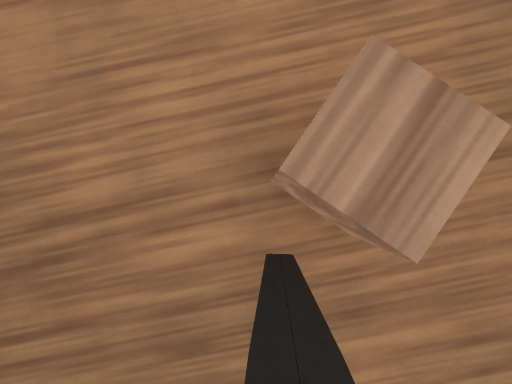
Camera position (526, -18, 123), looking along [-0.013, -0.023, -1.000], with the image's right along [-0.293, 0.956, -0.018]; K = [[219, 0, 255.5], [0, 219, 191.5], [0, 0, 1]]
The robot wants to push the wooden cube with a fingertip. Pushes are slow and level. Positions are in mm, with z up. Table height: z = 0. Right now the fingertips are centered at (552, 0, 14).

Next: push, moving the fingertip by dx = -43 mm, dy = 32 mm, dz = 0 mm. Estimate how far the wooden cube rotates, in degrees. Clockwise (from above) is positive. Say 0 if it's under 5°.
-33

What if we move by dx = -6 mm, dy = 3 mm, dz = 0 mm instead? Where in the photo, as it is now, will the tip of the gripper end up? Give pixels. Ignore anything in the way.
(289, 248)
